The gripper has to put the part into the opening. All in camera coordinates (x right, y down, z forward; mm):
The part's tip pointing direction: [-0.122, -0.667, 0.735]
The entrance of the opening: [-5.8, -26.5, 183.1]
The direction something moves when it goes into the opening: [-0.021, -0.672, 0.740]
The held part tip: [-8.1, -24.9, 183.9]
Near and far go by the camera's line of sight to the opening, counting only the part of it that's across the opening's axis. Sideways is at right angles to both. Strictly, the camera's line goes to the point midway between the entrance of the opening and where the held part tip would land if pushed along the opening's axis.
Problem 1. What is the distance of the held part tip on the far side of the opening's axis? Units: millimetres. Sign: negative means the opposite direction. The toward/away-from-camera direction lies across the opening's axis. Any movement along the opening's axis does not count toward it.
+1.8

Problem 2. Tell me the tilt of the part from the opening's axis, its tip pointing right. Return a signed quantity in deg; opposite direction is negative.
-6

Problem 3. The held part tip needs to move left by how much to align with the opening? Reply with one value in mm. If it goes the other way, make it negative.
-2.3
